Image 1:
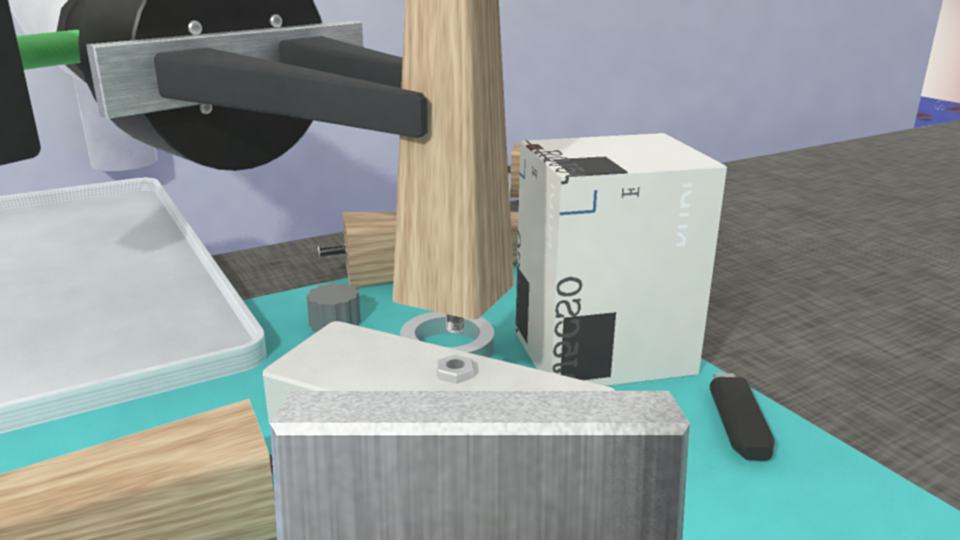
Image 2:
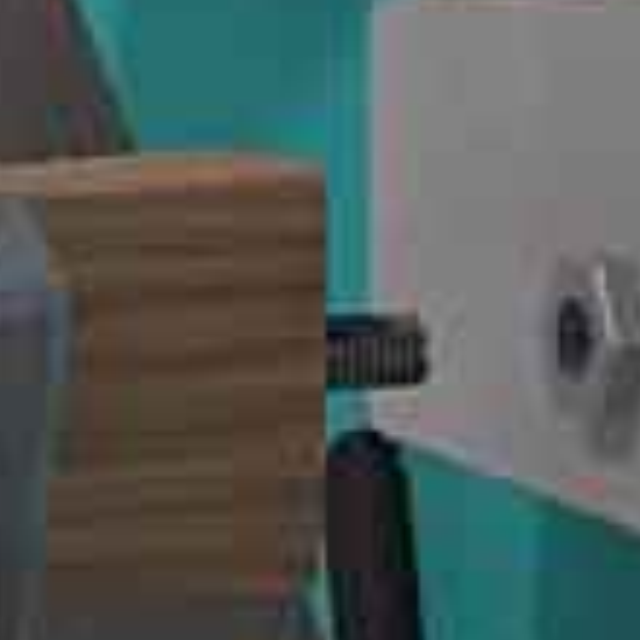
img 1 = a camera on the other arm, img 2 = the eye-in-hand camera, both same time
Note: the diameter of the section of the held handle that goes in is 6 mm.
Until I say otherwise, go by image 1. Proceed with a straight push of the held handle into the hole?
Yes. It's lined up and straight, so slide it straight in.
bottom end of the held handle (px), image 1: (455, 328)
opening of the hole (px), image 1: (455, 364)
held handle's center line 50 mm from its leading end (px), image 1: (454, 182)
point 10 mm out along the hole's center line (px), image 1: (455, 337)
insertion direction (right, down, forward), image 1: [-0.01, 0.92, 0.40]
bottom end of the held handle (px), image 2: (418, 348)
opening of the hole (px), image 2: (573, 338)
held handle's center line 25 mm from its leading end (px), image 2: (104, 364)
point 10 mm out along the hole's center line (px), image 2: (457, 346)
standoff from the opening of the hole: 13.3 mm
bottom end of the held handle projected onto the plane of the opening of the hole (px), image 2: (573, 338)
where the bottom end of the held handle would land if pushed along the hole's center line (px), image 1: (455, 364)
